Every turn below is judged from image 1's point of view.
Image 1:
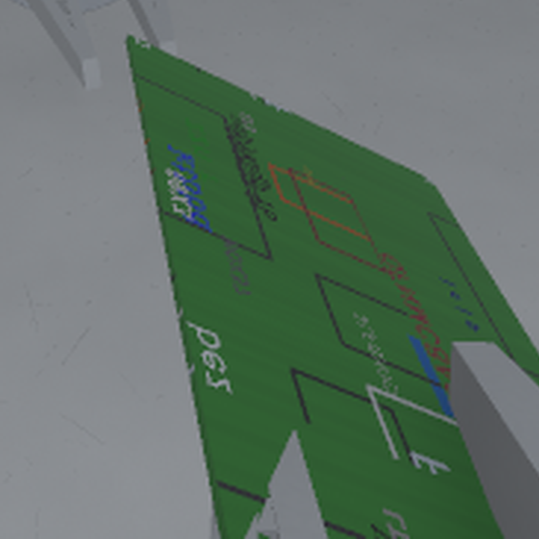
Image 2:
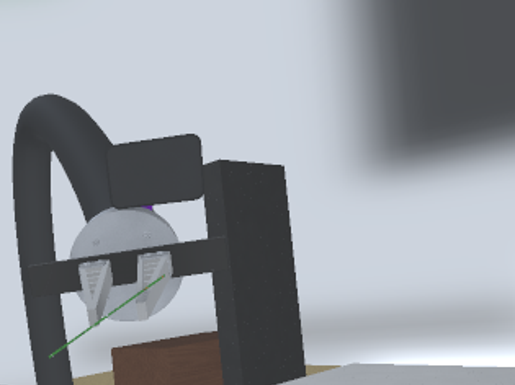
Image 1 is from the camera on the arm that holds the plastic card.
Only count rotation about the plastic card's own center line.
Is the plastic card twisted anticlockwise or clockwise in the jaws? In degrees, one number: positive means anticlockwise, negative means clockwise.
-28
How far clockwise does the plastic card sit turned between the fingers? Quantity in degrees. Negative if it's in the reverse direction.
28
